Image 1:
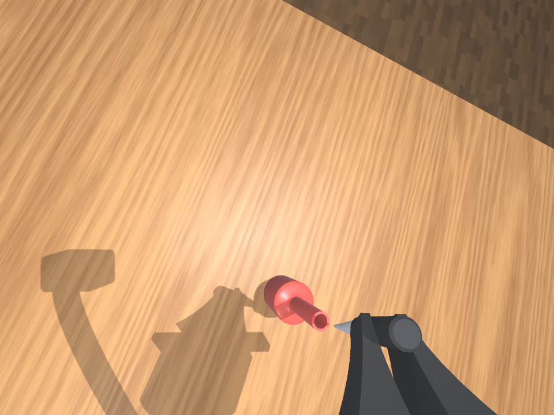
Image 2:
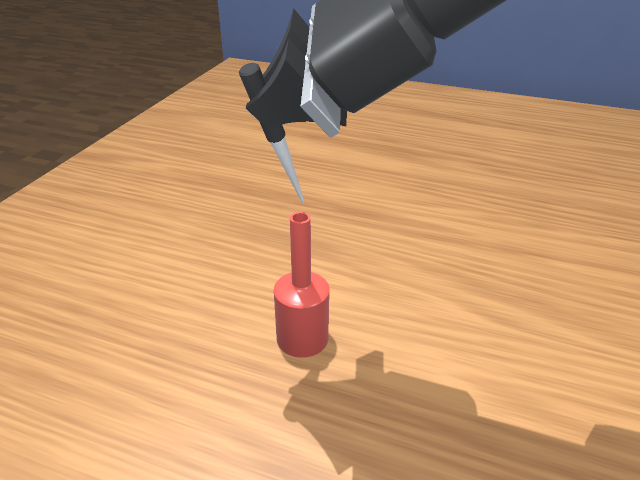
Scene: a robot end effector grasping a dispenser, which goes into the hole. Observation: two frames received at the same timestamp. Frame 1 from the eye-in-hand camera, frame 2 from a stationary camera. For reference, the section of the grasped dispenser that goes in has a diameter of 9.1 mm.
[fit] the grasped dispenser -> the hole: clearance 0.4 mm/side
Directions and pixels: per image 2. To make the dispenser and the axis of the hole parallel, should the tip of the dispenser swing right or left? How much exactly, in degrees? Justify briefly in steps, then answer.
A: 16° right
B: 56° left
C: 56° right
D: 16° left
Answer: Tip at [303, 201]
50 mm back along its center line: [277, 140]
If it were straight, that would be at [301, 128]
The difference has a component of 24.1 px left
At about 1.76 px/mm, that's 24.1 / 1.76 = 13.7 mm
Its rear end leans asin(13.7 / 50) = 16° that way, so its tip points right
Answer: D

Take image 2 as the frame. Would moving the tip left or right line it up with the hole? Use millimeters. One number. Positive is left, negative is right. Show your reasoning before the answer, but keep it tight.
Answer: Tip at [303, 201], hole at [300, 217]
Gap along the axis ≈ 7.1 mm
Pushed straight in, it lands at [303, 211]
Its miss has a component of 3.2 px right
Scale that way ≈ 1.59 px/mm
Offset = 3.2 / 1.59 = 2.0 mm
Answer: +2.0

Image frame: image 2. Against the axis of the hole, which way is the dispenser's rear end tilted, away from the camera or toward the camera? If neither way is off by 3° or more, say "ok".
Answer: toward

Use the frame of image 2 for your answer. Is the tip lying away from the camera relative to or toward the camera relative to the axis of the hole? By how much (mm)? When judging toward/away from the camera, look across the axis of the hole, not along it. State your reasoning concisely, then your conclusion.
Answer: Image 2: tip at [303, 201], hole at [300, 217]
Image 1: tip at [335, 326], hole at [320, 321]
Let g be the gap along the axis, d the offset away from image 2's camera, and s the offset to the right in image 2
s ≈ 2.0 mm
In image 2 it looks 9.8 mm out along the axis: 0.83 g + 0.56 d = 9.8
In image 1 it looks -2.7 mm across the axis (down is positive): -0.61 d + 0.79 s = -2.7
Solving: g = 7.1 mm, d = 7.0 mm
Answer: away, 7.0 mm
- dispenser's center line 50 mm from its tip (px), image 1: [359, 328]
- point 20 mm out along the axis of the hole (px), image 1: [334, 330]
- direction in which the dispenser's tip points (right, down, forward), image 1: [-0.02, 0.41, 0.91]
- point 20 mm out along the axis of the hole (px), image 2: [299, 190]
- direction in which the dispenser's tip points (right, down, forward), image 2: [0.26, 0.64, 0.72]
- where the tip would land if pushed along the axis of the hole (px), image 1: [330, 323]

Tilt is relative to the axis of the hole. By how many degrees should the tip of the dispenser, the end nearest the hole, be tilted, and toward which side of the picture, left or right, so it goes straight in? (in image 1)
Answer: 12° to the left
